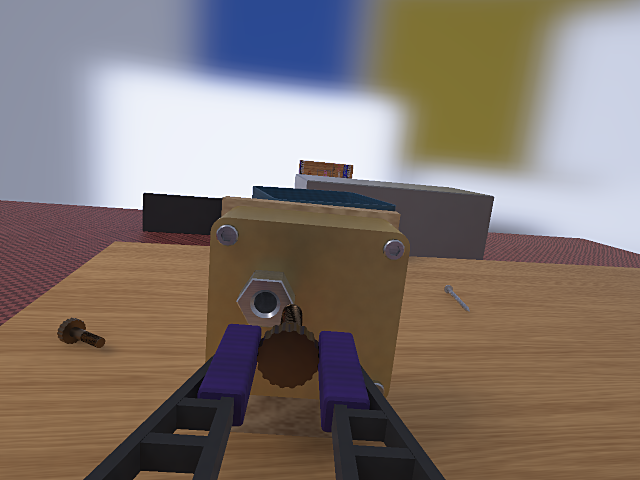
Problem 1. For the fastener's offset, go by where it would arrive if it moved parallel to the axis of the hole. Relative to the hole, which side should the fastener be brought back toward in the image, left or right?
Left

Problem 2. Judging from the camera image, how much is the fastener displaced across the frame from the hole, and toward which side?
8.4 mm toward the right
